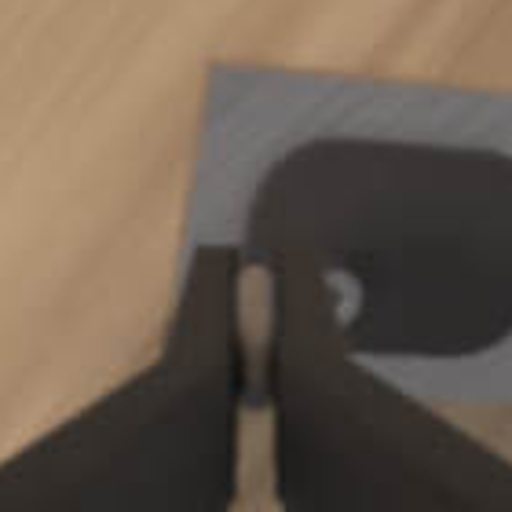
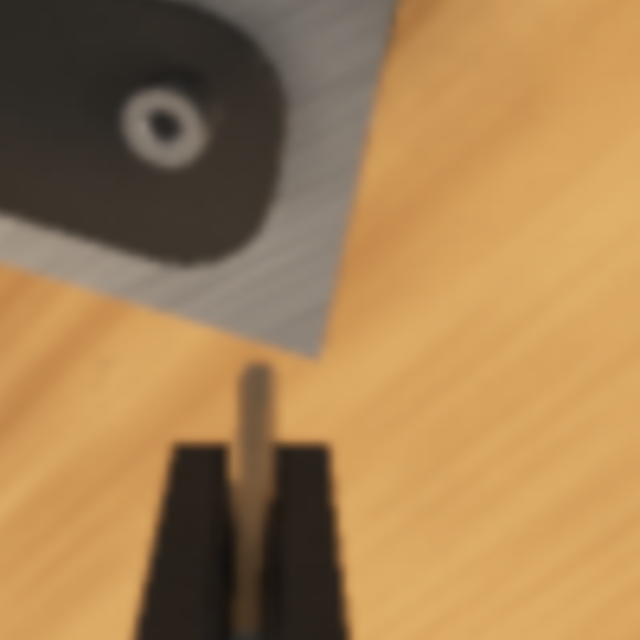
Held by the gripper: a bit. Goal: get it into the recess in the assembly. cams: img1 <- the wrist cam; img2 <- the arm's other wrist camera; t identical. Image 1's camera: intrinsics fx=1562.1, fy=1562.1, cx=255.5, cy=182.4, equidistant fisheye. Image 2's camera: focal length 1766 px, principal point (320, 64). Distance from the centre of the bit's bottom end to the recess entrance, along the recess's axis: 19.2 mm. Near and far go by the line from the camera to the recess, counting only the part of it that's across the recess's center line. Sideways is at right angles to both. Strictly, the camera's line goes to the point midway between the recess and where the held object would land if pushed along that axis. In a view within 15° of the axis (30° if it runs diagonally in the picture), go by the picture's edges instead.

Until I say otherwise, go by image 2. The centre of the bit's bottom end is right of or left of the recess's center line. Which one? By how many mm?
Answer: Right, 20.0 mm

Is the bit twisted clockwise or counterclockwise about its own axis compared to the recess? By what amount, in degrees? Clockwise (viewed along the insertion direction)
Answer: Unclear from this view: somewhere between 10° clockwise and 24° counterclockwise. A closer look or another angle would help.

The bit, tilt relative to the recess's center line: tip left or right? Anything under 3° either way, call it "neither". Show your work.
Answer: Tip at (259, 372)
30 mm back along its center line: (247, 621)
If it were straight, that would be at (145, 599)
The difference has a component of 98.3 px right
At about 12.91 px/mm, that's 98.3 / 12.91 = 7.6 mm
Its back end leans asin(7.6 / 30) = 15° that way, so its tip points left
=> Left

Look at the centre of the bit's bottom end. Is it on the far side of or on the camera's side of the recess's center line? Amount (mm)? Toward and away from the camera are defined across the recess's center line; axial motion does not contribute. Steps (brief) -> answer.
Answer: Image 2: tip at (259, 372), recess at (163, 128)
Image 1: tip at (256, 278), recess at (331, 300)
Let g be the gap along the axis, d the offset away from image 2's camera, and s the offset to the right in image 2
s ≈ 20.0 mm
In image 2 it looks 13.0 mm out along the axis: 0.58 g + 0.81 d - 0.08 s = 13.0
In image 1 it looks -7.5 mm out along the axis: 0.5 g - 0.4 d - 0.77 s = -7.5
Solving: g = 19.2 mm, d = 4.3 mm
=> Far side, 4.3 mm
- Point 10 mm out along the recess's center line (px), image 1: (355, 331)
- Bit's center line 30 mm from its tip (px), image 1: (256, 386)
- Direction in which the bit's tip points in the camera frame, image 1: [0.00, -0.30, 0.95]
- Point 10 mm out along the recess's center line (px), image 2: (127, 177)
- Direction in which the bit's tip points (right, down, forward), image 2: [0.00, -0.49, 0.87]
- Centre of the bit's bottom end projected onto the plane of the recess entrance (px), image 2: (314, 261)
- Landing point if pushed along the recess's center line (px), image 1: (216, 221)

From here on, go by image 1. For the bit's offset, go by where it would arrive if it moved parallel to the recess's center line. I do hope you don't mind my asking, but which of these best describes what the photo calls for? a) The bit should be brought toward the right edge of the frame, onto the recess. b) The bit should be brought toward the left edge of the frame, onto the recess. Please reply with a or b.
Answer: a

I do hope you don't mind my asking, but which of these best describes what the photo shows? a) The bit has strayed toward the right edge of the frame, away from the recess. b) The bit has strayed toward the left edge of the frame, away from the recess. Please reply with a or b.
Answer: b
